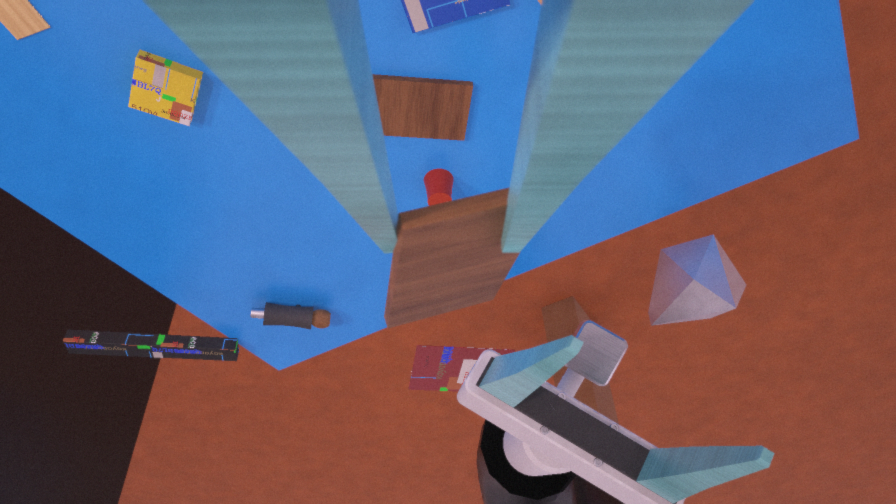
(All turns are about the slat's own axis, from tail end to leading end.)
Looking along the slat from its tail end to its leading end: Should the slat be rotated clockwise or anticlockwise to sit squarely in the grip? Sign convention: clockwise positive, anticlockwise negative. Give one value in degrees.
18

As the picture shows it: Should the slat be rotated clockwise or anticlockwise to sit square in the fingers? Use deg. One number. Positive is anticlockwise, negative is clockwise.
-18

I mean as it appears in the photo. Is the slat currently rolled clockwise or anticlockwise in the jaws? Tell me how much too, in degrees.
Anticlockwise, 18°
